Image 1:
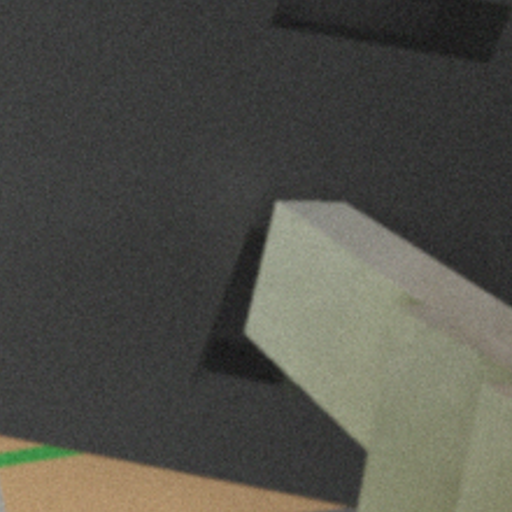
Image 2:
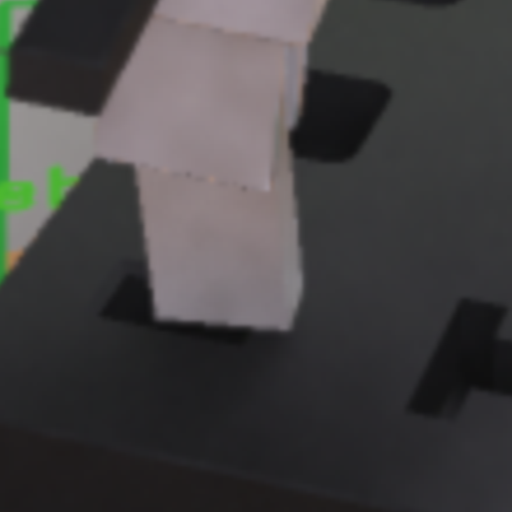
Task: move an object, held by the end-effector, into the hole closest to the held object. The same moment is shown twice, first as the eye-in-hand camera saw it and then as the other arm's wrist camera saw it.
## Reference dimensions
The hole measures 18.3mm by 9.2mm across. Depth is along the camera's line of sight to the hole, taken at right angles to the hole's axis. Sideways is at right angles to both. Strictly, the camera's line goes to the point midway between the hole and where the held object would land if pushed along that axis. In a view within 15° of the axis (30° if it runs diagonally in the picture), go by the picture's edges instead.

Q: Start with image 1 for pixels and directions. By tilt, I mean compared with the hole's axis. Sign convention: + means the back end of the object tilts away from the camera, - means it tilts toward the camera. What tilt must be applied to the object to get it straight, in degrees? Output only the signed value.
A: -6
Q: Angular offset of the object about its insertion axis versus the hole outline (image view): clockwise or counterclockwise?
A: counterclockwise
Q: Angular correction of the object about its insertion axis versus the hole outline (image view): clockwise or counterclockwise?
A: clockwise
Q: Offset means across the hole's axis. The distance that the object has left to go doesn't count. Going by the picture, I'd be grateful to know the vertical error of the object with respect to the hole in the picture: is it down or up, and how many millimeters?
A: Up, 5.2 mm
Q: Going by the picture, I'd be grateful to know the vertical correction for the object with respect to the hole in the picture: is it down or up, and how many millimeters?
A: Down, 5.2 mm
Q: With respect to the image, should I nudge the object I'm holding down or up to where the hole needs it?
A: down
